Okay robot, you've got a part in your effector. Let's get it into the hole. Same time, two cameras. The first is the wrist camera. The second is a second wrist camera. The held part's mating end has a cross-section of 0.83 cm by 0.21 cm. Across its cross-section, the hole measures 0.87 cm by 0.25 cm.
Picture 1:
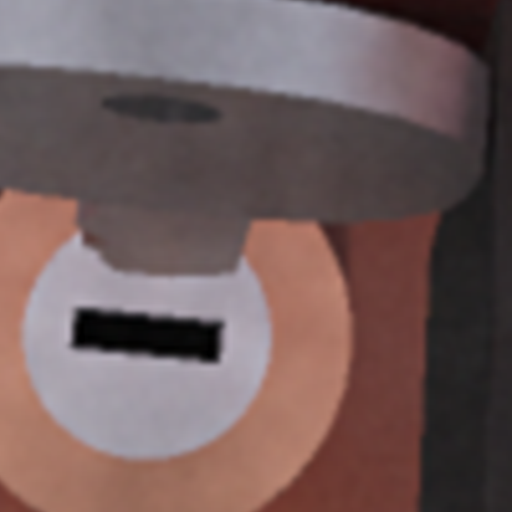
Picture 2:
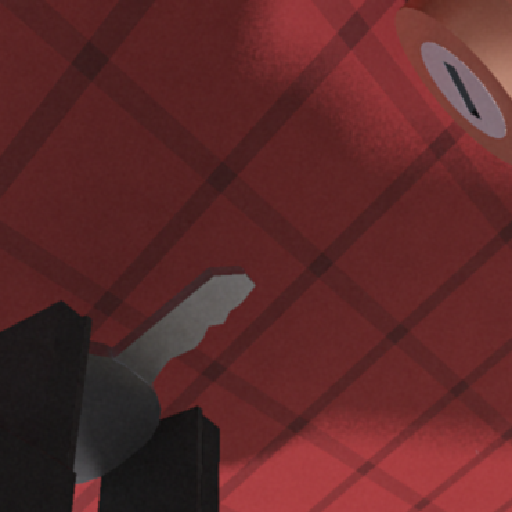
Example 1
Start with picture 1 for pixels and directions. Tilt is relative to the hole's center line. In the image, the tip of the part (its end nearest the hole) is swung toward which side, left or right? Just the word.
left
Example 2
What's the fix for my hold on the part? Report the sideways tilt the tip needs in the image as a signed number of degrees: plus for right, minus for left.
2°
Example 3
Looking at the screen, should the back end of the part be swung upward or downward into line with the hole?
downward
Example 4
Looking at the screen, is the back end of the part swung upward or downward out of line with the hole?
upward
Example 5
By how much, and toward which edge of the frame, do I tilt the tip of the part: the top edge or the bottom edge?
2° toward the top edge
